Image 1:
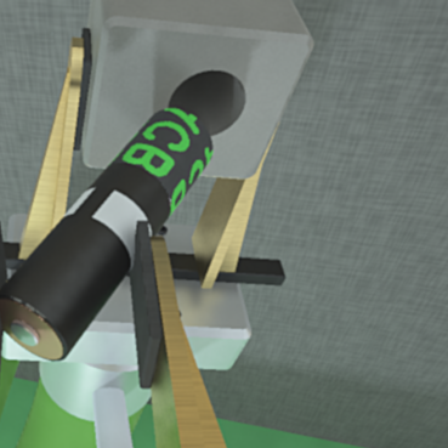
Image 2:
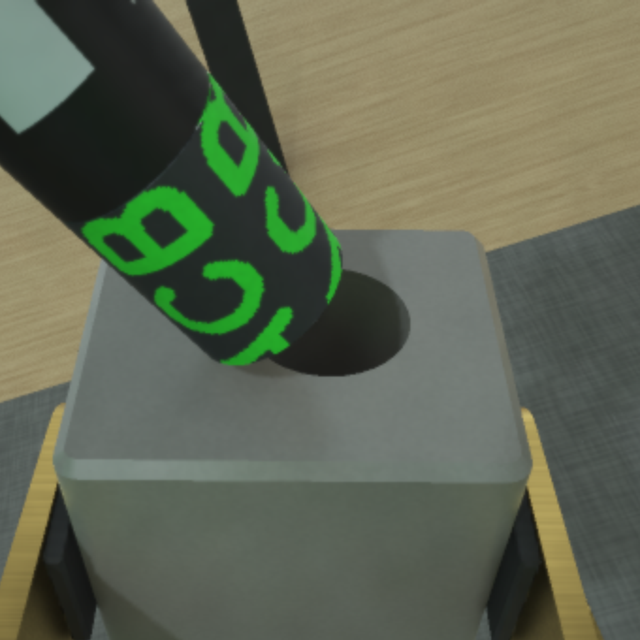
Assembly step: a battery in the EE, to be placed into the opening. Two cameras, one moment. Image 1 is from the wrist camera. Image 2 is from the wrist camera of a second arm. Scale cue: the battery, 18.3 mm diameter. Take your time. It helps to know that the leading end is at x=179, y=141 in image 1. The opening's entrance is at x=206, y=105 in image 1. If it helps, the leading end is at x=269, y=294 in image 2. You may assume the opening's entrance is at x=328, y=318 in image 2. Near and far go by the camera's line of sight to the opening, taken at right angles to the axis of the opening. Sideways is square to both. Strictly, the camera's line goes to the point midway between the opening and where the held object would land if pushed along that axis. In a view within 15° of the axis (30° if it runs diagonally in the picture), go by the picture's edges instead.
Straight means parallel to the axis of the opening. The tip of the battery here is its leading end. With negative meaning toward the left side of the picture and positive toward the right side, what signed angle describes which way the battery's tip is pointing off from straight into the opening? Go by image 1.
+32°
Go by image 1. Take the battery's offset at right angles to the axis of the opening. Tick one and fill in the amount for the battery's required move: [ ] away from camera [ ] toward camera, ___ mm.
Toward camera, 1.9 mm
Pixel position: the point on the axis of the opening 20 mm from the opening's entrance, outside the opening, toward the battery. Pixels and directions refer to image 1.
x=220, y=156
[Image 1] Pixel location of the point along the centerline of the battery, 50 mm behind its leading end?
x=69, y=277
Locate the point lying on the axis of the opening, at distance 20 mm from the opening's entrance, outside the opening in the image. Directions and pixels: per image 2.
x=335, y=164
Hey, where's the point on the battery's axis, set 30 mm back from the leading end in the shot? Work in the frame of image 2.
x=64, y=72
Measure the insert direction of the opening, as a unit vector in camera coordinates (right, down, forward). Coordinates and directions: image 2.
[-0.01, 0.65, 0.76]
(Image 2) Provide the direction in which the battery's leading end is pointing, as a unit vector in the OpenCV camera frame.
[0.53, 0.47, 0.71]
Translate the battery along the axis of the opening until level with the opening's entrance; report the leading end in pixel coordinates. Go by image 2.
x=270, y=349
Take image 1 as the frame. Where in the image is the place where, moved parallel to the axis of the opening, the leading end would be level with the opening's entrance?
x=175, y=122
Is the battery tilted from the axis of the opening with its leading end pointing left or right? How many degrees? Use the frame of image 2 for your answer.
Right, 32°
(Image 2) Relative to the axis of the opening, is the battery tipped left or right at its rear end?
Left
